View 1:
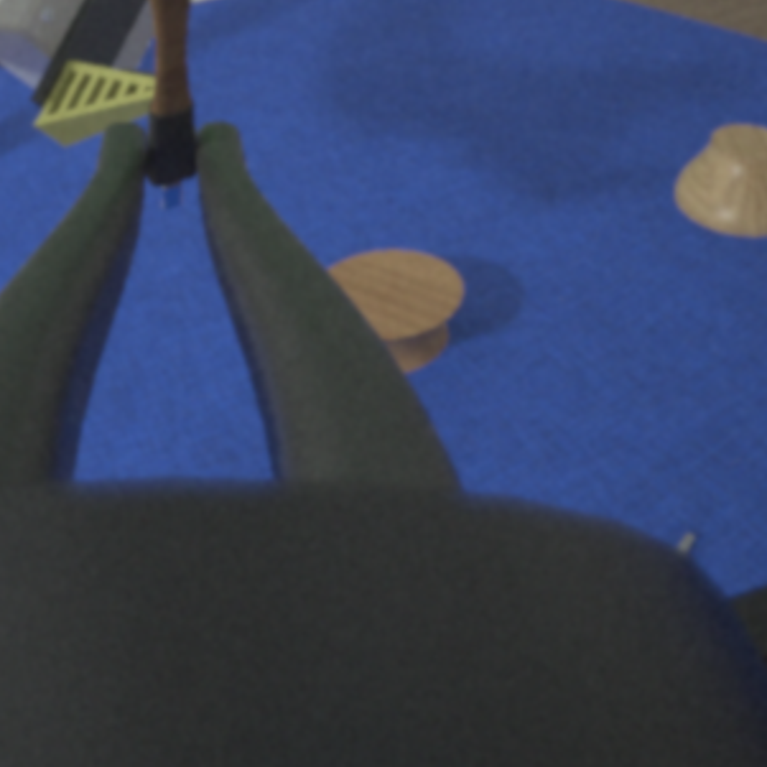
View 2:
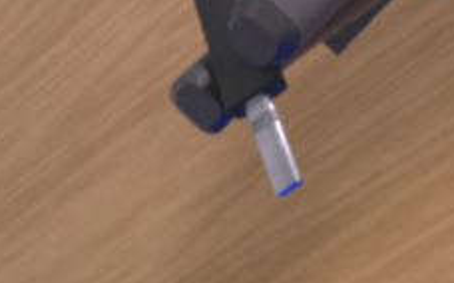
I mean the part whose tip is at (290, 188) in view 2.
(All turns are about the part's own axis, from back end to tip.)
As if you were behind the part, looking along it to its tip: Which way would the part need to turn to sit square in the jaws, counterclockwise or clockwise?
clockwise

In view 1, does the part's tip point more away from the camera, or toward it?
away

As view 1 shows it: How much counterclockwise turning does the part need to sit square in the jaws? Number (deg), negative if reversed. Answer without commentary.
-16

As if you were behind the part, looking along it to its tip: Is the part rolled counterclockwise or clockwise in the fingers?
counterclockwise

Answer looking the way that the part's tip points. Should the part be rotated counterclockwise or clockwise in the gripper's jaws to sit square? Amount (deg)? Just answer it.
clockwise, 16°
